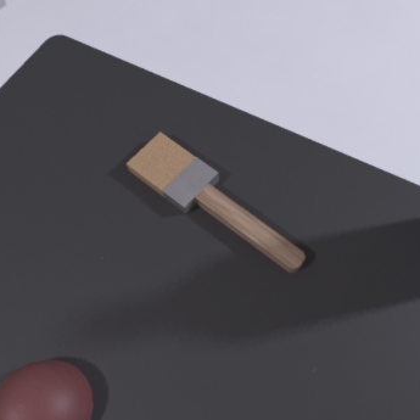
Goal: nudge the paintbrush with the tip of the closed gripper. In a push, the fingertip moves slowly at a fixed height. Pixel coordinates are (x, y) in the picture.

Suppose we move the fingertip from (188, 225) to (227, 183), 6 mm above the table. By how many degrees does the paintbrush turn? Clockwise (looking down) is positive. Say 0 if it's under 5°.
-18
